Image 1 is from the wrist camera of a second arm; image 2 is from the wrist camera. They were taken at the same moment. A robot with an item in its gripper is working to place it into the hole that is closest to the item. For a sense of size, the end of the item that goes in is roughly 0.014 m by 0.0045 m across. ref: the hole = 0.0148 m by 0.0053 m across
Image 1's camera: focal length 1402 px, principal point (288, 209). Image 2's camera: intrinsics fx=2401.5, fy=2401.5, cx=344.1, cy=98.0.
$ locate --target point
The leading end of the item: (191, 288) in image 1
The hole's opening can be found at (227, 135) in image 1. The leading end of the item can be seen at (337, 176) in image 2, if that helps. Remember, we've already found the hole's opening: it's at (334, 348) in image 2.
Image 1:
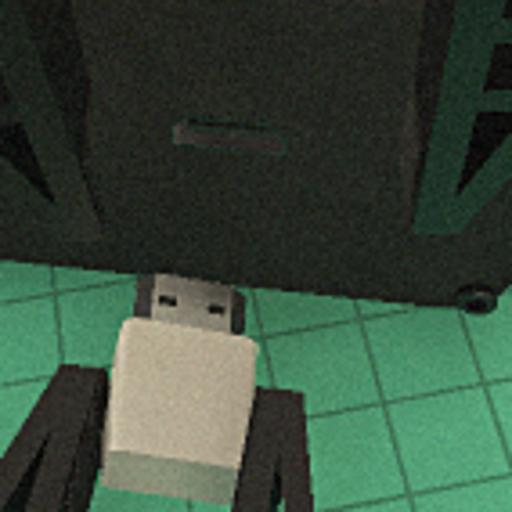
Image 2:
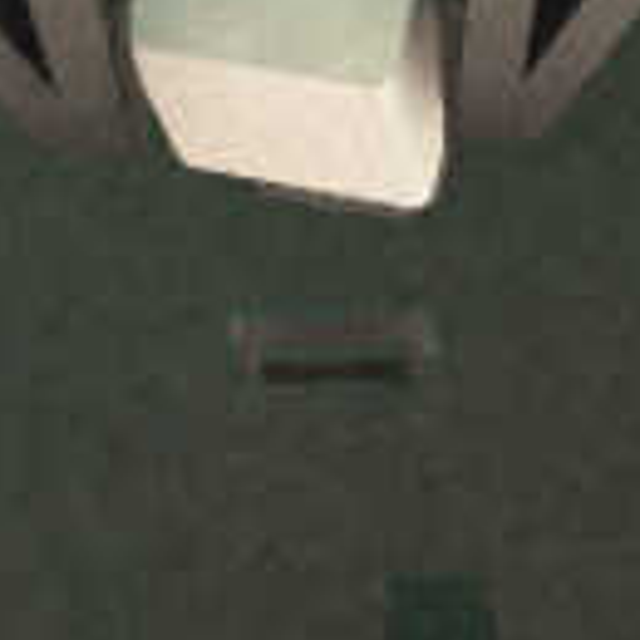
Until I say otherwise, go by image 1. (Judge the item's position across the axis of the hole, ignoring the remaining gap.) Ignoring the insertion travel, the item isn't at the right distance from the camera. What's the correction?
Bring it closer to the camera.
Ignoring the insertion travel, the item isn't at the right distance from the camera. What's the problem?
It's too far from the camera.
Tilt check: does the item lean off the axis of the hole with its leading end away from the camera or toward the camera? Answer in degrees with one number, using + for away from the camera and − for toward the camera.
4
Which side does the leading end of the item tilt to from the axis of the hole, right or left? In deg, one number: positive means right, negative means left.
-6
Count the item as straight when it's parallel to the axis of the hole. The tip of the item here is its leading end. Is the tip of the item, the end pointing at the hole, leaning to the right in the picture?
No
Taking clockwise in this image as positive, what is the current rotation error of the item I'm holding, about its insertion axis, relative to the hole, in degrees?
+15°
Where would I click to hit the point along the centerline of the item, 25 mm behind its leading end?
(174, 460)
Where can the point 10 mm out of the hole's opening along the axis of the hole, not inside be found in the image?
(213, 192)
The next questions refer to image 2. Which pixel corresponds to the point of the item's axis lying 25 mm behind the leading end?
(278, 16)
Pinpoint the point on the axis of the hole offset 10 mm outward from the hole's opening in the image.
(332, 299)
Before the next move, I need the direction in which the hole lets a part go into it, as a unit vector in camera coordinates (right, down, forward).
[0.01, 0.44, 0.90]
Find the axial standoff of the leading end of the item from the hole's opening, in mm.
23 mm
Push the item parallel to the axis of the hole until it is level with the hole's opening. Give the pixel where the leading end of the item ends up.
(341, 302)
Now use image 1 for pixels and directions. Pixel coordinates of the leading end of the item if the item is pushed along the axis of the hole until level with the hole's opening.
(225, 152)
